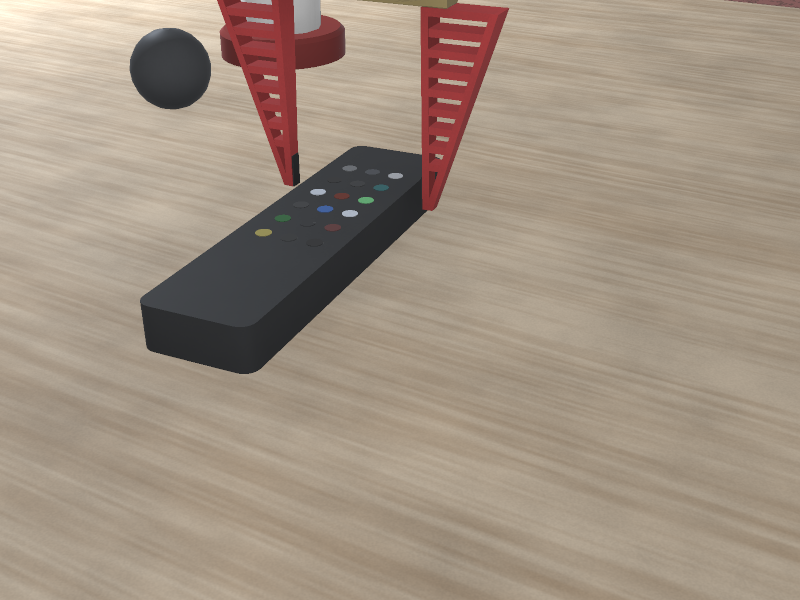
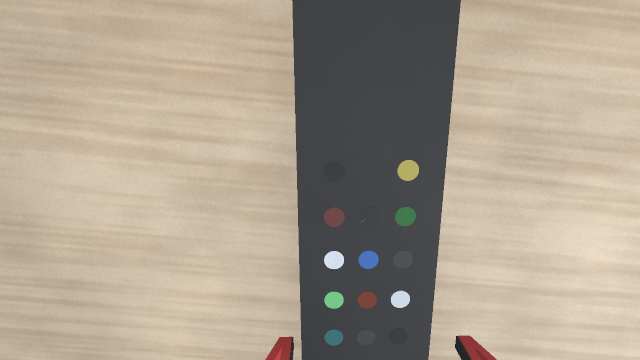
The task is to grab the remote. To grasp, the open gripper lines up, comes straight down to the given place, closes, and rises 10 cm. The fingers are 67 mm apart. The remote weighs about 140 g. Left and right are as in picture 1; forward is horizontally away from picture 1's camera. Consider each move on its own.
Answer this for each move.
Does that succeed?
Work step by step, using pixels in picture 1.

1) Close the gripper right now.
Open fingertips: (297, 184) and (423, 206)
Their height above the table: 8 mm
Way in: clear.
The fingers overlap it by 11 mm from their tips.
Width at the pads: 48 mm
Once gripped, the pads press on it head-on.
Weight: about 140 g
Center of mass: (313, 240), 56 mm horizontally from the middle of where it's gripped
The pads can hold that.
Answer: Yes.

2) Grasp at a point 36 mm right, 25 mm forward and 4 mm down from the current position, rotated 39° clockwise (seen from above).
Open fingertips: (403, 162) and (467, 207)
Their height above the table: 4 mm
Way in: clear.
The fingers overlap it by 15 mm from their tips.
They meet a corner or a slope.
That's too steep for friction to hold.
Answer: No.

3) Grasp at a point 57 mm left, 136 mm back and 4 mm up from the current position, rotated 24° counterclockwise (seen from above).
Open fingertips: (92, 332) and (279, 334)
Their height above the table: 12 mm
Way in: clear.
The fingers overlap it by 7 mm from their tips.
They meet a corner or a slope.
That's too steep for friction to hold.
Answer: No.

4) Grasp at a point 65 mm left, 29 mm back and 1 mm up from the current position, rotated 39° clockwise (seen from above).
Open fingertips: (190, 193) and (236, 247)
Their height above the table: 9 mm
Way in: a finger hits the remote at (241, 227).
Answer: No.

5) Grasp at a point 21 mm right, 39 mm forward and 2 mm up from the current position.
Open fingertips: (344, 153) and (464, 172)
Their height above the table: 10 mm
Way in: clear.
Between the pads: nothing. They close 6 mm to the side of it.
Answer: No.

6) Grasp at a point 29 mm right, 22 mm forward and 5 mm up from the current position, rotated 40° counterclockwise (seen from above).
Open fingertips: (353, 175) and (483, 162)
Their height above the table: 13 mm
Way in: a finger hits the remote at (351, 161).
Answer: No.
